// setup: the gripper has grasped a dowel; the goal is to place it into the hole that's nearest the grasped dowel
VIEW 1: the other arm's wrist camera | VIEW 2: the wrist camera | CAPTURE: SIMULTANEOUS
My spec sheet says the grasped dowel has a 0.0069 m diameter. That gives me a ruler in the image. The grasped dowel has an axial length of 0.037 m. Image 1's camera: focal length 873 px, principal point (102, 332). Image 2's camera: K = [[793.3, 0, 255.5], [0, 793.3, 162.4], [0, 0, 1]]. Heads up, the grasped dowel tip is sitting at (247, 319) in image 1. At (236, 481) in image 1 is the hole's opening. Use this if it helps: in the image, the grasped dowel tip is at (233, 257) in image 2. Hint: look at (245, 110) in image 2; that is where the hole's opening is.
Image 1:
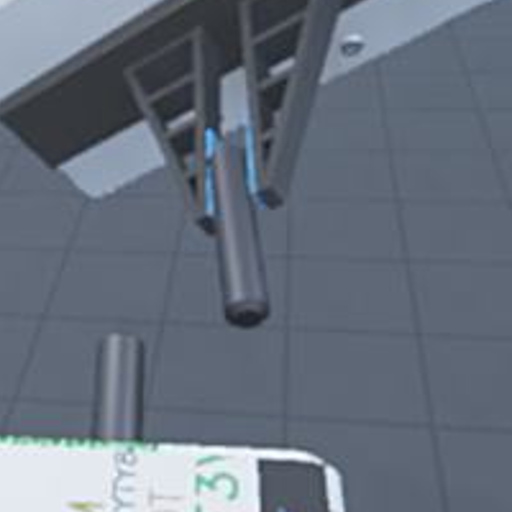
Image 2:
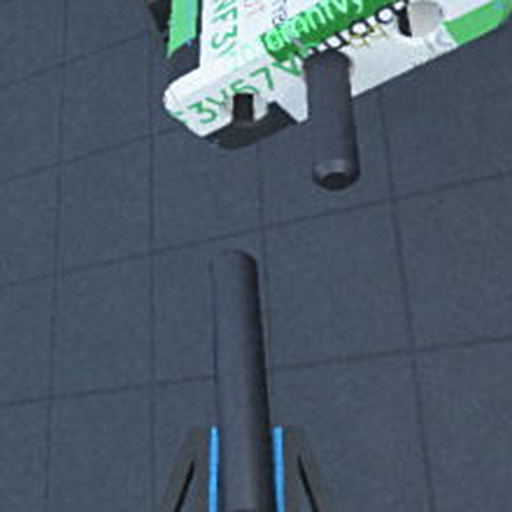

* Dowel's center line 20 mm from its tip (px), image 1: (235, 224)
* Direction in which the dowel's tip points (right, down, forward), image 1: [0.00, 0.79, -0.62]
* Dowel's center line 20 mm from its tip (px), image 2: (241, 389)
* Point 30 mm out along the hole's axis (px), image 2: (245, 268)
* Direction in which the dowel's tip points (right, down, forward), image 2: [-0.07, -0.79, 0.61]
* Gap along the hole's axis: 26.9 mm
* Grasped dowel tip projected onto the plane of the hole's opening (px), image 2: (234, 118)
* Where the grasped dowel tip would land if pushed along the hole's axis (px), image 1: (256, 484)
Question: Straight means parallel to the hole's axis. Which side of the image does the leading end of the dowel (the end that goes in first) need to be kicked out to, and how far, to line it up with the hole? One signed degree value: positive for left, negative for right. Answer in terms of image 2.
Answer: -4°
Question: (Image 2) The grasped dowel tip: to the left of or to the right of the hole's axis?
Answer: Left
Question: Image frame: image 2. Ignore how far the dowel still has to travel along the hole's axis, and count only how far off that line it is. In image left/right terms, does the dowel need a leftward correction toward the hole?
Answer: No
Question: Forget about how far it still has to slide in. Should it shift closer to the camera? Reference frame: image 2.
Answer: Yes
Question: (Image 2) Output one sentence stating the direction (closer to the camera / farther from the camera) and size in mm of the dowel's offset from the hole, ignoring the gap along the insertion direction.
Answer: The dowel is 2.1 mm farther from the camera.
